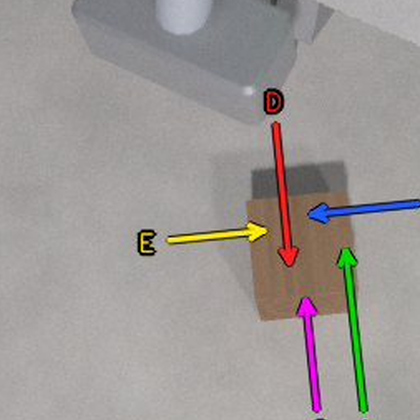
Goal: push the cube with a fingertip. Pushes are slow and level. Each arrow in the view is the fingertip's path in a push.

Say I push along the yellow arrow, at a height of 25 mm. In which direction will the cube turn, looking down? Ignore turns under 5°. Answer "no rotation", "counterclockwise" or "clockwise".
clockwise

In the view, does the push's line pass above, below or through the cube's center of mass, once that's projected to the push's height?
Above it

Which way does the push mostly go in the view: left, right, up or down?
right

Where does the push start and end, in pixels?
From [169, 240] to [263, 230]
